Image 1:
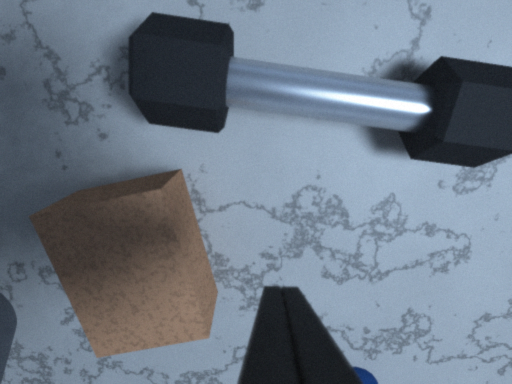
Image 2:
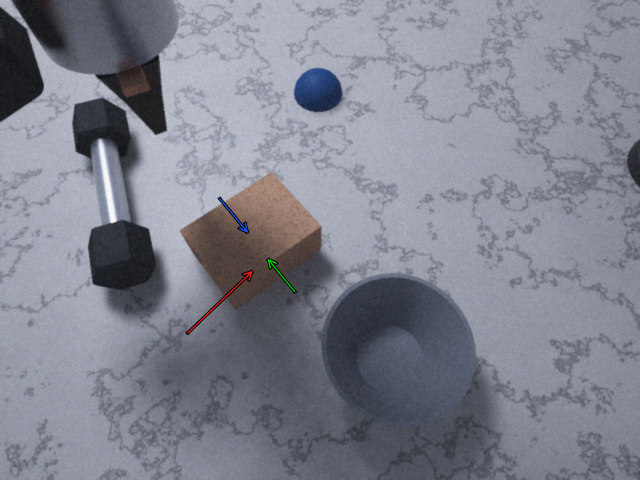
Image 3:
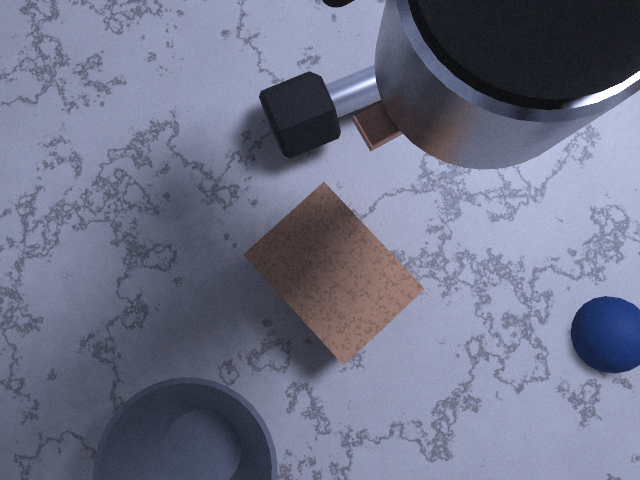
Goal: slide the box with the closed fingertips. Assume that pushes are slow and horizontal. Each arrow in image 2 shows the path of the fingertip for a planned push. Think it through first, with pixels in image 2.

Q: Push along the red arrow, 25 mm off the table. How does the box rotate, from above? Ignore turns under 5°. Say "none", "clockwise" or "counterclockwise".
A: Center of mass: (254, 240)
Path: (187, 333) to (251, 271)
Looking along the push, its line passes 21 mm right of the center of mass.
Pushing on the right turns it counterclockwise.
Answer: counterclockwise
